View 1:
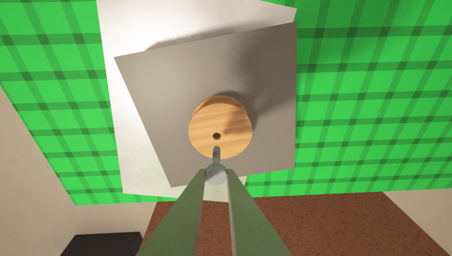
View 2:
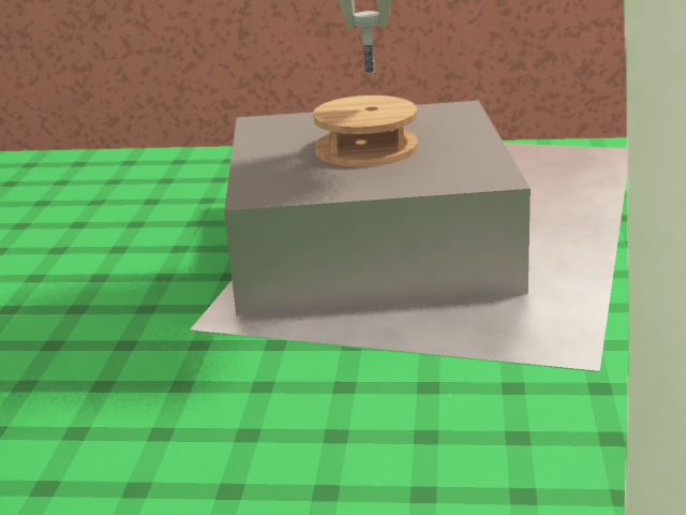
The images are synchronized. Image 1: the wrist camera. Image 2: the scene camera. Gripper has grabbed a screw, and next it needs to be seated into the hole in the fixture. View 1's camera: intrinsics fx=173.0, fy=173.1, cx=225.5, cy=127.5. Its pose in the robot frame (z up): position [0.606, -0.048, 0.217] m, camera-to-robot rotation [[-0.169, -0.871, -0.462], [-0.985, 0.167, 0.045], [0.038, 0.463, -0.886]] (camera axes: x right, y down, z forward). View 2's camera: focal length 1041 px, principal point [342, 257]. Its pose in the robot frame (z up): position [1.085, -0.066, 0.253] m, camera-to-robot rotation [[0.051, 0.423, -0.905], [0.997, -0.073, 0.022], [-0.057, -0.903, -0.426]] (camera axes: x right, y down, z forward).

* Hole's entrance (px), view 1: [216, 136]
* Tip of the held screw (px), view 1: [216, 148]
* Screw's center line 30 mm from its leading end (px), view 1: [216, 175]
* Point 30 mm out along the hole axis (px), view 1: [216, 156]
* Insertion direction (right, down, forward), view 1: [-0.04, -0.46, 0.89]
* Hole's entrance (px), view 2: [371, 108]
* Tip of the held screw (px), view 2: [369, 72]
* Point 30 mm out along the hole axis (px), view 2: [368, 55]
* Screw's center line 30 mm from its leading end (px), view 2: [366, 16]
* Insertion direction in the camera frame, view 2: [0.06, 0.90, 0.43]
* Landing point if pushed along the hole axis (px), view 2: [371, 109]
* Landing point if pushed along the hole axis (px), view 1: [216, 135]
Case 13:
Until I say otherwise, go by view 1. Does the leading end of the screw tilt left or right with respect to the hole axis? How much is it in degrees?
0°
